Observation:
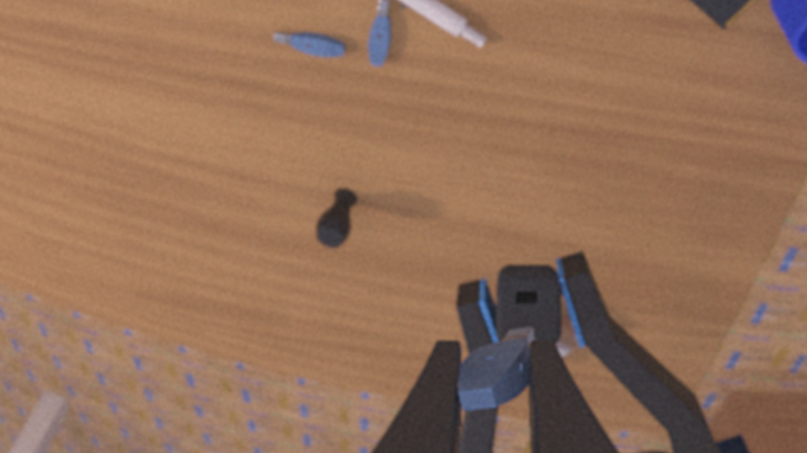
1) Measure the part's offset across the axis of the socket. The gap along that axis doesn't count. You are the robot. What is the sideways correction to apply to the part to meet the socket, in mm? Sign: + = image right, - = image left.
+1.7 mm
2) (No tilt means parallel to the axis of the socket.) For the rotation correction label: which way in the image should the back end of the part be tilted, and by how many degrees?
Right, 11°
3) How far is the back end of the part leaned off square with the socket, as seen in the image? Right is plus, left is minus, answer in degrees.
-11°
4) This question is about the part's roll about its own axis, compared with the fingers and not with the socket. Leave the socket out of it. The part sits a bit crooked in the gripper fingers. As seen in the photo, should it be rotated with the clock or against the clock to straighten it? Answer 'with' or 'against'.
with
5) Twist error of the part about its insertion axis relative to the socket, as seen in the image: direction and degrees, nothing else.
counterclockwise 12°
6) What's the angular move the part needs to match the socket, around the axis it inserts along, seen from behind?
12 degrees clockwise
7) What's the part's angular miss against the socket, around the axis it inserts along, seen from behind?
12 degrees counterclockwise
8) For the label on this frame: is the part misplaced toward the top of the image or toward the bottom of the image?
Bottom
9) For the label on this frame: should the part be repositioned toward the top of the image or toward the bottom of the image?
Top
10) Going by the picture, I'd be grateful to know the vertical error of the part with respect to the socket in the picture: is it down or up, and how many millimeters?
Down, 1.3 mm
